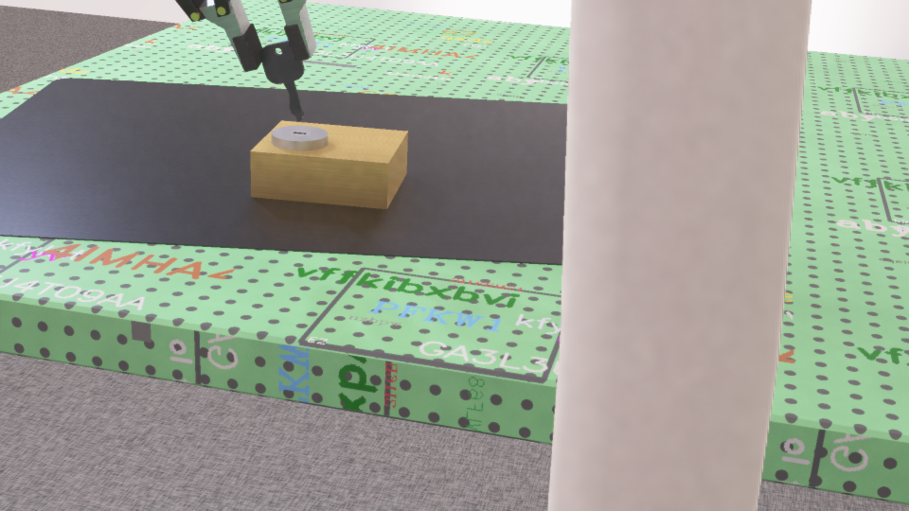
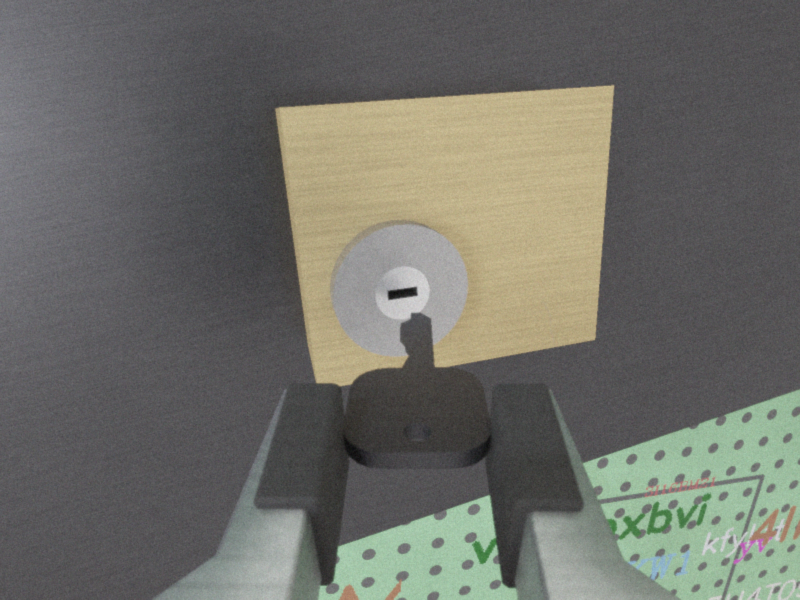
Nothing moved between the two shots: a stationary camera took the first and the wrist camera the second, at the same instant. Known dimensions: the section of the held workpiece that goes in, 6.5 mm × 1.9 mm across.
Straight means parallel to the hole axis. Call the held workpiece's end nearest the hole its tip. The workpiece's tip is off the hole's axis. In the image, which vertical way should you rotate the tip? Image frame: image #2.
Down
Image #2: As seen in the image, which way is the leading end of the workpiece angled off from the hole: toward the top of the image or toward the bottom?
top
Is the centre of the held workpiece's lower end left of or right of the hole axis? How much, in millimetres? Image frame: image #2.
right, 0.8 mm
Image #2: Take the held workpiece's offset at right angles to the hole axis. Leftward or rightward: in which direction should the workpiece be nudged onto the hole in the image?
Leftward
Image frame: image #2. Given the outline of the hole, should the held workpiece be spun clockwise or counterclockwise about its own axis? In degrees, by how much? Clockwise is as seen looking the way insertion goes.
counterclockwise, 1.8°
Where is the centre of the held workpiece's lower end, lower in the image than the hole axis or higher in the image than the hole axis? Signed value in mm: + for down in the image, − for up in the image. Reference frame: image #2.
2.7
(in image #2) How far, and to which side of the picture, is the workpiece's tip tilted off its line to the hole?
15.6° to the right
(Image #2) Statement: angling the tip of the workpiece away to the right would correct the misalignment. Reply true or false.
false
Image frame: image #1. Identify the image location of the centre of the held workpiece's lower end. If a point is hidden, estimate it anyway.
x=299, y=120
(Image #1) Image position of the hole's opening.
x=299, y=133
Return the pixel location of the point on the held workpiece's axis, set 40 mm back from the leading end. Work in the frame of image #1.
x=278, y=50
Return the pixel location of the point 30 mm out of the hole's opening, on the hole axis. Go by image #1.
x=300, y=79
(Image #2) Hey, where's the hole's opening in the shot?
x=402, y=293
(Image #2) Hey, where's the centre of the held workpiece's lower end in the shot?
x=415, y=316
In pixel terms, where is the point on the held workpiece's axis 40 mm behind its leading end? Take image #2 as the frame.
x=417, y=440
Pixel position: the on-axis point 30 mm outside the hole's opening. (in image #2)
x=446, y=348
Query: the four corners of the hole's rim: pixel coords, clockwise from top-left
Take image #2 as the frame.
x=387, y=290, x=417, y=286, x=417, y=296, x=387, y=300
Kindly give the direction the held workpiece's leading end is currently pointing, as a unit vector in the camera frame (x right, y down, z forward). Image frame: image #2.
[0.02, -0.42, 0.91]
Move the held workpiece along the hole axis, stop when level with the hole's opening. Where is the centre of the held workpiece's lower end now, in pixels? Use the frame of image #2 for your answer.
x=405, y=304
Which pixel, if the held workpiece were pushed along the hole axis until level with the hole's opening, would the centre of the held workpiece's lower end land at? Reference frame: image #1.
x=299, y=134
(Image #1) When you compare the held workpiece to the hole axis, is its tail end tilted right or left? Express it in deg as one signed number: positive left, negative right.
16.4
